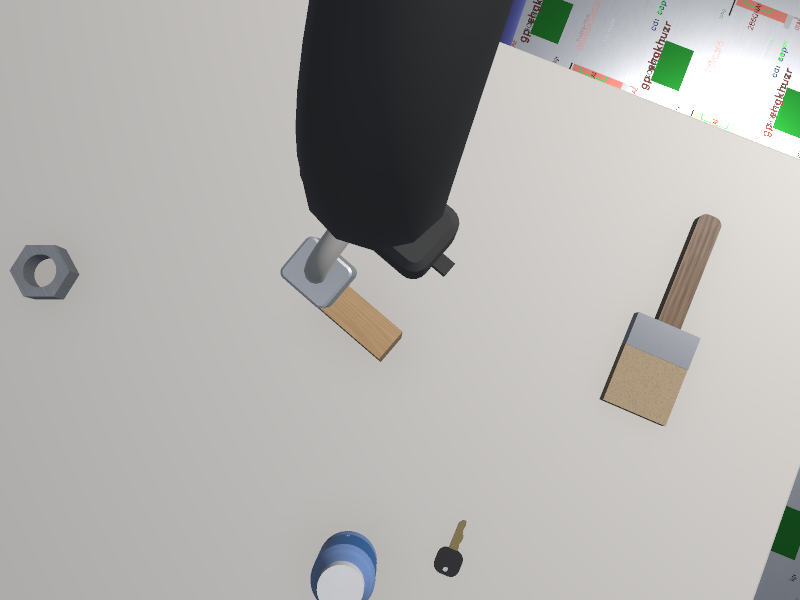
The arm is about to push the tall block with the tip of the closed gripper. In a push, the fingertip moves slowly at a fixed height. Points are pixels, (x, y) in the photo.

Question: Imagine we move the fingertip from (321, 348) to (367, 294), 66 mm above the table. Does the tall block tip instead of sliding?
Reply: Yes
